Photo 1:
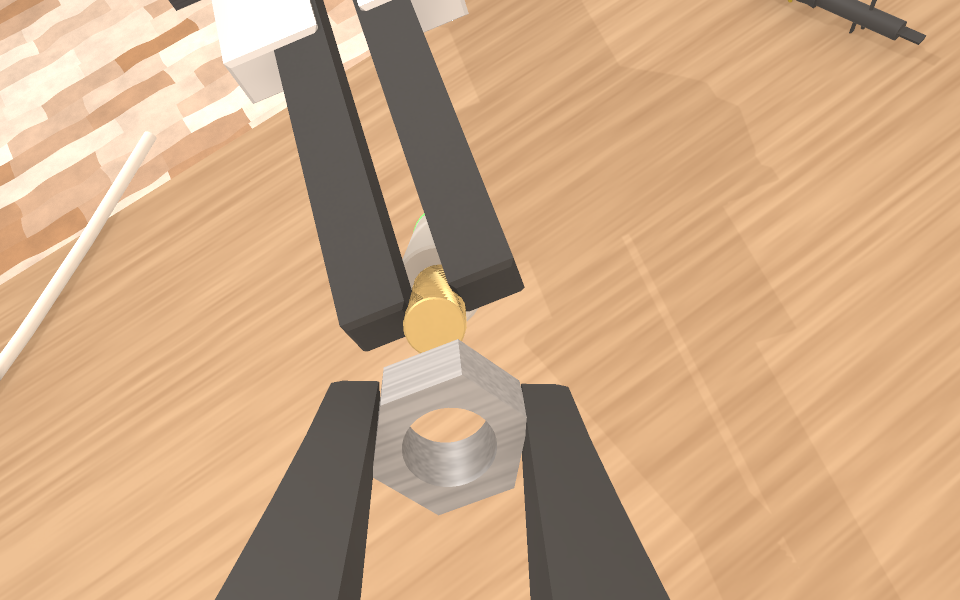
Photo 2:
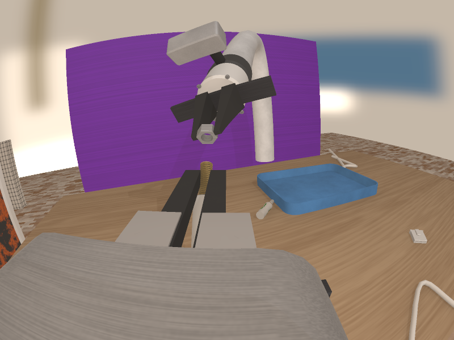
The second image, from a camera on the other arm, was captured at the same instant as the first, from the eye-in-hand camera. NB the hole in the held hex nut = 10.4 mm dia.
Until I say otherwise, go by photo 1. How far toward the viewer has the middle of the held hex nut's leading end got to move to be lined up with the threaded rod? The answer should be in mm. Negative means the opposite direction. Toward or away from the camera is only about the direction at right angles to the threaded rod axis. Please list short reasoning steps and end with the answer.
Photo 1: leading end at (446, 406), threaded rod at (434, 327)
Photo 2: leading end at (206, 137), threaded rod at (206, 164)
Let g be the gap along the axis, d the offset away from photo 1's camera, and s the offset to the right in photo 1
s ≈ 2.4 mm
In photo 1 it looks 9.2 mm out along the axis: 0.27 g + 0.96 d - 0.04 s = 9.2
In photo 2 it looks 22.4 mm out along the axis: 0.89 g - 0.39 d - 0.24 s = 22.4
Solving: g = 26.8 mm, d = 2.2 mm
Answer: 2.2
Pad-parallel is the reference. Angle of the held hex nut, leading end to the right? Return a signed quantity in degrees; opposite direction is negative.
-3
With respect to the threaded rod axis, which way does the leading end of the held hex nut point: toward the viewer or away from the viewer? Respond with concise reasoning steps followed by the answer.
Leading end at (446, 406)
10 mm back along its center line: (450, 456)
If it were straight, that would be at (445, 441)
The difference has a component of 15.9 px away from the viewer
At about 8.68 px/mm, that's 15.9 / 8.68 = 1.8 mm
Its tail end leans asin(1.8 / 10) = 10° that way, so its leading end points toward the viewer
Answer: Toward
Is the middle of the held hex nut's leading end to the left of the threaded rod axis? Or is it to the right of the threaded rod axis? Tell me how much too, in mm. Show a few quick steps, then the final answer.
Leading end at (446, 406), threaded rod at (434, 327)
Gap along the axis ≈ 26.8 mm
Pushed straight on, it lands at (449, 342)
Its miss has a component of 15.2 px to the right
Scale that way ≈ 6.46 px/mm
Offset = 15.2 / 6.46 = 2.4 mm
Answer: Right, 2.4 mm
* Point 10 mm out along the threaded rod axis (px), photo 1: (432, 346)
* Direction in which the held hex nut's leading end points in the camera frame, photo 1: [-0.08, -0.41, 0.91]
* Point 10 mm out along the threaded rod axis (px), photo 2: (207, 152)
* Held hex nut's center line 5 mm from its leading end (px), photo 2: (207, 133)
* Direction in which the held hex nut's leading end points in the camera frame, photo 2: [-0.03, 0.80, -0.60]
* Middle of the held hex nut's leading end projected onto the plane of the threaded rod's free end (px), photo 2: (205, 165)
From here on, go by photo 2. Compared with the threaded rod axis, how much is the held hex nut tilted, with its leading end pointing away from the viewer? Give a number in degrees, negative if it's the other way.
-11
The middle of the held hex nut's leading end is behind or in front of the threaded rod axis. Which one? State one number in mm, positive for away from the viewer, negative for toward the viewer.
3.1
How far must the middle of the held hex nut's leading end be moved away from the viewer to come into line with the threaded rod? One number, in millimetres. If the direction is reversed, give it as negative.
-3.1
